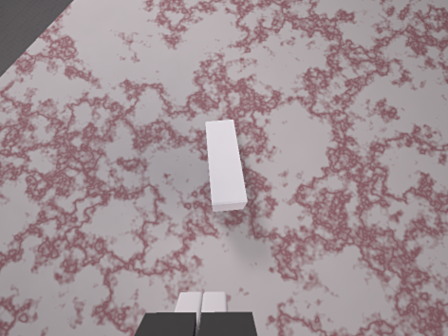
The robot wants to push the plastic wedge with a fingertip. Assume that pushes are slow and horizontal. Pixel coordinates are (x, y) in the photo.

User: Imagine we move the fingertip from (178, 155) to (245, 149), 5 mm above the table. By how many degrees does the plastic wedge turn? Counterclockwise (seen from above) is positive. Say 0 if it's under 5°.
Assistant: -46
